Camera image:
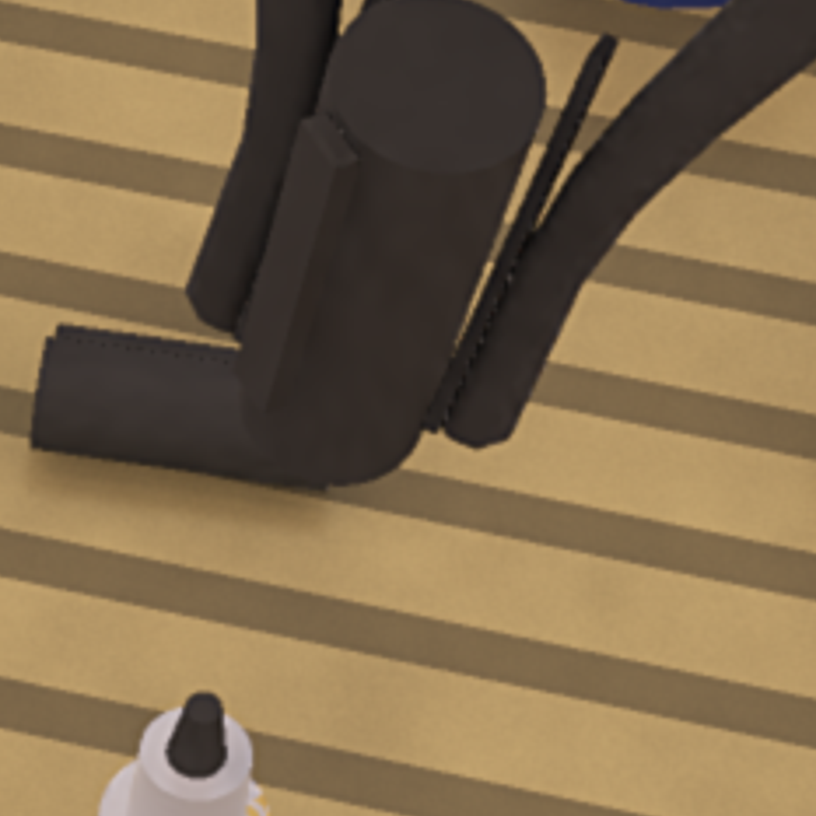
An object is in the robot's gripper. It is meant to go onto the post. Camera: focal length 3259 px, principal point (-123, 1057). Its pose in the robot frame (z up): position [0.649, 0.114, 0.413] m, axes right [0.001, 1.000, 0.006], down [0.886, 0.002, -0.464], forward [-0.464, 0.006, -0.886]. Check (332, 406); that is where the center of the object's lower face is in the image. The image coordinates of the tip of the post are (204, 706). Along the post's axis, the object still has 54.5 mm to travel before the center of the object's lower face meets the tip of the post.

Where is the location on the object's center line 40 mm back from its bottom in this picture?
(419, 137)

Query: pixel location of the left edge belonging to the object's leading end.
(239, 387)

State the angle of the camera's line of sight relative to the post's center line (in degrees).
34 degrees

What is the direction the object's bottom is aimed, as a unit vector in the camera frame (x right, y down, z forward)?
[-0.05, 0.36, 0.93]

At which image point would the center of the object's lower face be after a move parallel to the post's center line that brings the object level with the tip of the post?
(266, 730)

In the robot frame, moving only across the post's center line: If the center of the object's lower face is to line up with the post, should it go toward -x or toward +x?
-x

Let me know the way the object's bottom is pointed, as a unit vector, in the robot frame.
[-0.11, -0.04, -0.99]

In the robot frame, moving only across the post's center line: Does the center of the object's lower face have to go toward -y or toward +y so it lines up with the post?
-y

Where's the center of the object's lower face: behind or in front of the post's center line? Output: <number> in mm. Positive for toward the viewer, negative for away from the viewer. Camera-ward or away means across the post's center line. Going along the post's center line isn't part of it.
1.6

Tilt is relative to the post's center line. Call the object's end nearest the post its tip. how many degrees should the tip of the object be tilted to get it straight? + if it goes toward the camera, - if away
+6°

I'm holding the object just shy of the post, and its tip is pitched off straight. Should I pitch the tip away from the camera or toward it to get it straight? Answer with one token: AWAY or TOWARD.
TOWARD

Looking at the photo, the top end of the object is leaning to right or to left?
right

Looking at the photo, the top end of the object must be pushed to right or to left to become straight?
left

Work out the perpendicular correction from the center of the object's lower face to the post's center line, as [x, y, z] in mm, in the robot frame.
[-3.0, -6.6, 0.0]
